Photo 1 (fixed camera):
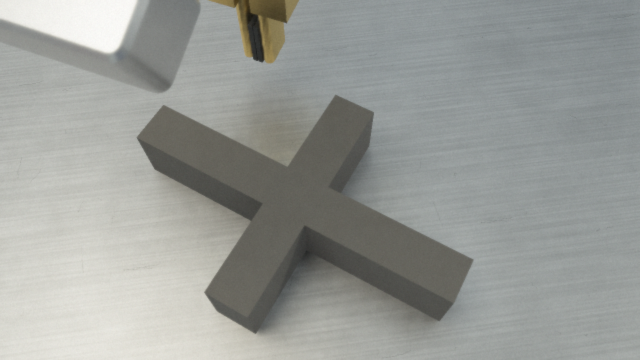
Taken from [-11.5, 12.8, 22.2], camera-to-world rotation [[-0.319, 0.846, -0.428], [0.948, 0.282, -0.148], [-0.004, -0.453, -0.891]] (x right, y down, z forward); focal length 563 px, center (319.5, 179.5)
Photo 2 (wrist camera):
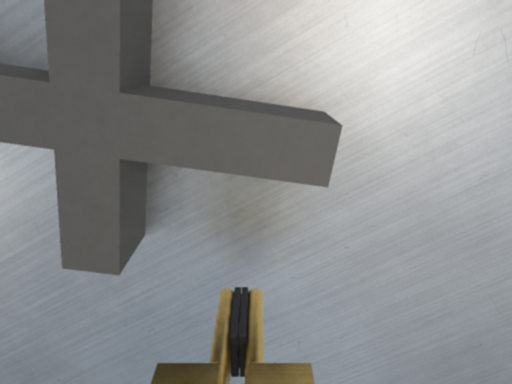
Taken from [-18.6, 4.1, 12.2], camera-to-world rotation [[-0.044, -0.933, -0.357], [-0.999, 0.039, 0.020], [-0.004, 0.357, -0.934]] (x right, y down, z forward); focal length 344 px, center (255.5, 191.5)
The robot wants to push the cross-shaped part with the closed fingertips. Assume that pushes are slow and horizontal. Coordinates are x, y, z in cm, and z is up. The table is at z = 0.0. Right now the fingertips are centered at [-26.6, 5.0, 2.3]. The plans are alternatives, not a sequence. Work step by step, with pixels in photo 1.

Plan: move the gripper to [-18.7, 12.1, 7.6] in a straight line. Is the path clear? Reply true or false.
Path of the gripper's tip: [265, 48] to [380, 192]
Height above the table: 2.3 cm to 7.6 cm
Nothing is in the way.
Answer: true

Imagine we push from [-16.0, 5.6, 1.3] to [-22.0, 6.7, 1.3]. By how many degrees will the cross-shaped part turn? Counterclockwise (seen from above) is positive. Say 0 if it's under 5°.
Center of mass: [297, 209]
Path: [181, 275] to [265, 154]
Looking along the push, its line passes 2.5 cm left of the center of mass.
Pushing on the left turns it clockwise.
Answer: -28

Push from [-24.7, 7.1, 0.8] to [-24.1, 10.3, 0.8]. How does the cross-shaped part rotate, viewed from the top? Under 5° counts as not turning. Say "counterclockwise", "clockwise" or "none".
Center of mass: [297, 209]
Path: [295, 114] to [359, 144]
Looking along the push, its line passes 4.3 cm left of the center of mass.
Pushing on the left turns it clockwise.
Answer: clockwise

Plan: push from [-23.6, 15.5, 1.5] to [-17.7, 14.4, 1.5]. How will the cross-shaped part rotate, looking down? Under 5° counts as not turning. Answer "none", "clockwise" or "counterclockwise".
Center of mass: [297, 209]
Path: [478, 179] to [418, 304]
Looking along the push, its line passes 5.9 cm left of the center of mass.
Pushing on the left turns it clockwise.
Answer: clockwise

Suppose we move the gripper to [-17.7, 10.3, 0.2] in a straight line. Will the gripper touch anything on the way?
Path of the gripper's tip: [265, 48] to [312, 279]
Height above the table: 2.3 cm to 0.2 cm
After 5.2 cm, a finger hits the cross-shaped part at [297, 170].
Answer: Yes
